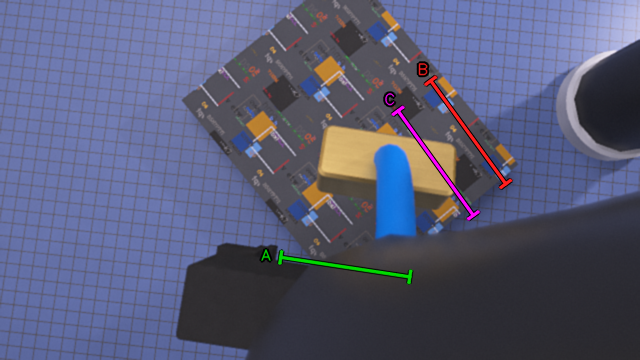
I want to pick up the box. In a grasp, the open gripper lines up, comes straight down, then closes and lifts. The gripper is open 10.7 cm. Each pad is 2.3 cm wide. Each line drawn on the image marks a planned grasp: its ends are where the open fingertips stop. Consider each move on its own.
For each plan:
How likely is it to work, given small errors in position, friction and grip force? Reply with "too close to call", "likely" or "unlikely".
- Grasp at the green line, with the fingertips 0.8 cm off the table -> unlikely
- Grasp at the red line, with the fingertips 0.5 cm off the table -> unlikely
